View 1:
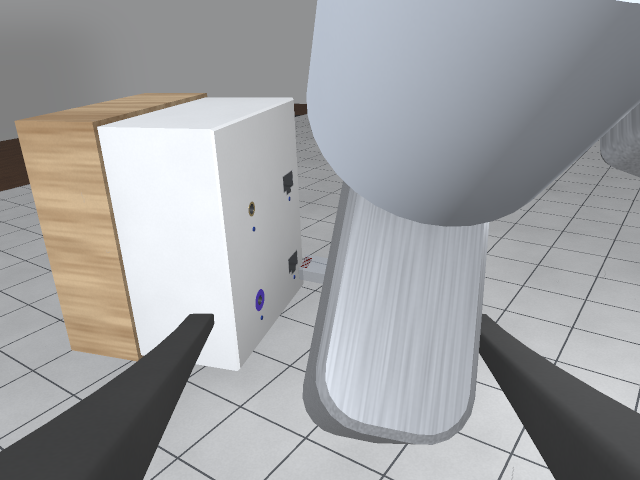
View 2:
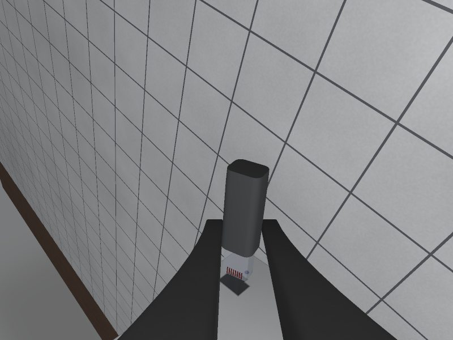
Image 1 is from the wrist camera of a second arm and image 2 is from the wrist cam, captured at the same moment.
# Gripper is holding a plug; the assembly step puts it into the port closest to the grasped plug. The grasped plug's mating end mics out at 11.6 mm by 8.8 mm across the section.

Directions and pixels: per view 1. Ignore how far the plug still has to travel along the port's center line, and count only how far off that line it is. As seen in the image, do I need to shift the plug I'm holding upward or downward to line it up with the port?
upward
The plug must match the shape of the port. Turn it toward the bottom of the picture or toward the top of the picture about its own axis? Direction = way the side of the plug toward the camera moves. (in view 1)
up
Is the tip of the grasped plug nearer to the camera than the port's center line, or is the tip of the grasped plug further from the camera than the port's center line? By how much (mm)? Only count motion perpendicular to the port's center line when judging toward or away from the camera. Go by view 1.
further, 1.3 mm
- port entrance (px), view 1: (293, 261)
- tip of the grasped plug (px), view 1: (302, 266)
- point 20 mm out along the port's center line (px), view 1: (331, 265)
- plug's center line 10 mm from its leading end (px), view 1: (321, 270)
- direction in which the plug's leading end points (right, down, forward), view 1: [-0.95, -0.17, 0.26]
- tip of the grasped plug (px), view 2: (237, 272)
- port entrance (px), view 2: (233, 283)
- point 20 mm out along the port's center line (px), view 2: (234, 250)
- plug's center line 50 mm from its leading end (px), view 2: (247, 173)
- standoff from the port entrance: 4.8 mm
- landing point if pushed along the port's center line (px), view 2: (237, 279)
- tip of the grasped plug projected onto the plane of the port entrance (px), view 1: (293, 265)
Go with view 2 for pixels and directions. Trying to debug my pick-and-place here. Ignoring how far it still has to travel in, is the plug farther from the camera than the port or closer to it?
Farther
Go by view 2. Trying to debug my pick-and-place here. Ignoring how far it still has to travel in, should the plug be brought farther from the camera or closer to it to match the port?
Closer
